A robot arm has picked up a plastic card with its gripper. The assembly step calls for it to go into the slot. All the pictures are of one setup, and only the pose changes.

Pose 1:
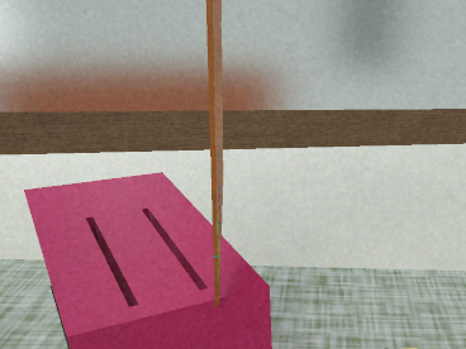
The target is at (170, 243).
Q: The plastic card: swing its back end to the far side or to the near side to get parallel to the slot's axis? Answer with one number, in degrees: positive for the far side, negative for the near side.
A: 12

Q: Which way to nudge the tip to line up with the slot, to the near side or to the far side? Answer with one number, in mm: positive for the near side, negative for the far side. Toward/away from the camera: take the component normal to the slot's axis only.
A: -10

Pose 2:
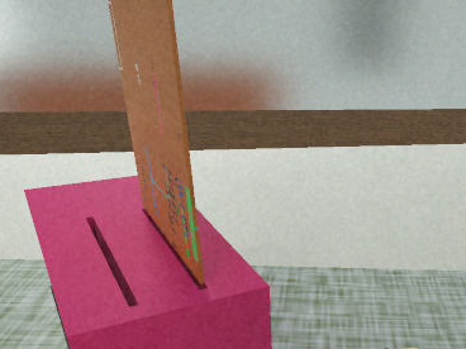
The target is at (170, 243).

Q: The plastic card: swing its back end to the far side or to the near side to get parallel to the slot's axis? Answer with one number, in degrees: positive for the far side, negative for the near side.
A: 0

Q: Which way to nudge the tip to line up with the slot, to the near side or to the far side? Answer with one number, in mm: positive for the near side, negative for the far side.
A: 0

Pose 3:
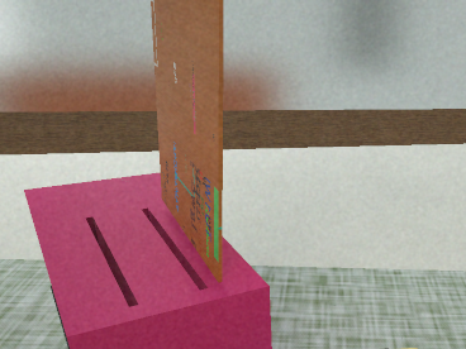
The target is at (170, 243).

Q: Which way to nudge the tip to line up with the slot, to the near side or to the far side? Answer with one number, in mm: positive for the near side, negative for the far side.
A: 1
